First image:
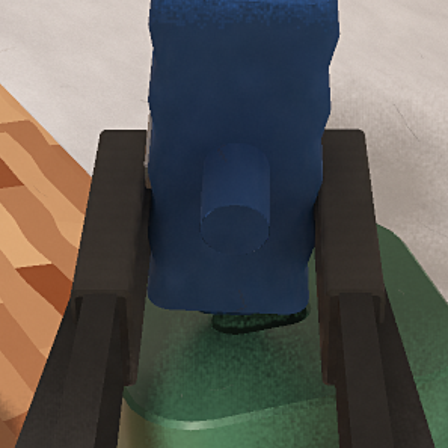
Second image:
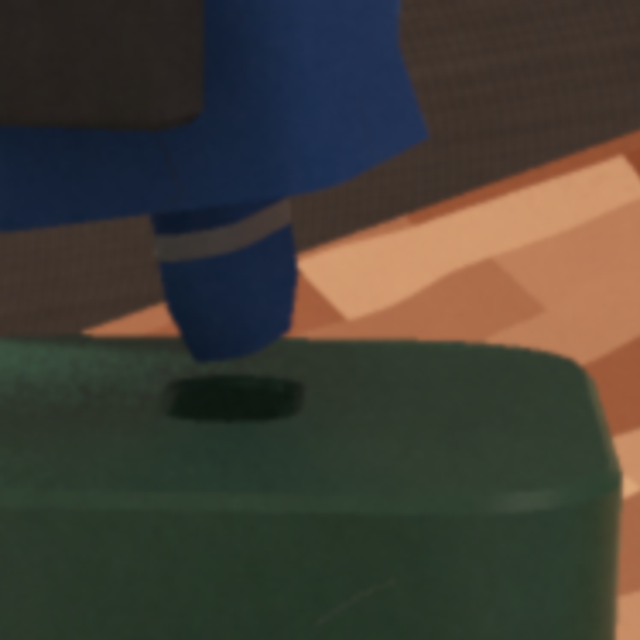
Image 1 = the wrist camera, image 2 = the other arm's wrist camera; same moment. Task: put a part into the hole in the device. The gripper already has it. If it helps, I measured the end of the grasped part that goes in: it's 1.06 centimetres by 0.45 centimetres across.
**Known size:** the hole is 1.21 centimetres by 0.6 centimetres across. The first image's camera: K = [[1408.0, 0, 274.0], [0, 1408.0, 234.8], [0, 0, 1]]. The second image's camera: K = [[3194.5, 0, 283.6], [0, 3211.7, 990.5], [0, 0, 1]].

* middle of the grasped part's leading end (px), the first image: [226, 304]
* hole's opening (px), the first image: [259, 312]
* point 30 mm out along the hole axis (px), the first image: [258, 98]
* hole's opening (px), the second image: [232, 397]
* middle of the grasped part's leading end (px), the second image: [243, 344]
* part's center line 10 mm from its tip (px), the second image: [208, 140]
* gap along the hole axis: 2 mm
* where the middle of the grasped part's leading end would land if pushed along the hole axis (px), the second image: [242, 383]
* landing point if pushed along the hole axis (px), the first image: [226, 317]
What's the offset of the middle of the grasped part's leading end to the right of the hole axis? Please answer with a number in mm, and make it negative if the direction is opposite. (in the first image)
-4
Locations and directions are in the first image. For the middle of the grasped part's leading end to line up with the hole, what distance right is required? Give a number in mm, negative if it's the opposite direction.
4
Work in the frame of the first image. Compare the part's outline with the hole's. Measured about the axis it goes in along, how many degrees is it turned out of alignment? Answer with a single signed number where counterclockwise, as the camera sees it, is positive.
-17 degrees
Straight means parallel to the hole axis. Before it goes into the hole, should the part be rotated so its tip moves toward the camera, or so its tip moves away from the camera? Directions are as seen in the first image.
It should be rotated so its tip moves toward the camera.
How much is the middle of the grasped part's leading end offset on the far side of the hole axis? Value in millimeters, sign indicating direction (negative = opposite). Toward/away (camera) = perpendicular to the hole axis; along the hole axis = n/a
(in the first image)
-1
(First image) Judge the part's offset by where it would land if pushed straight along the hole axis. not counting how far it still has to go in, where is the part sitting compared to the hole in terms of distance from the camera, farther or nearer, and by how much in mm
nearer, 1 mm
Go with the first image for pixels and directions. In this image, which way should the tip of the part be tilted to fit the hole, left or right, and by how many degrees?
Right, 3 degrees
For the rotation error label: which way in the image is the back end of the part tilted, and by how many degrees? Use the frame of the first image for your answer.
Right, 3°
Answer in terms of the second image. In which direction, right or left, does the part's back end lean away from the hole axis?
left
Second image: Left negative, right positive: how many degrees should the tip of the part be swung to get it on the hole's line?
-10°
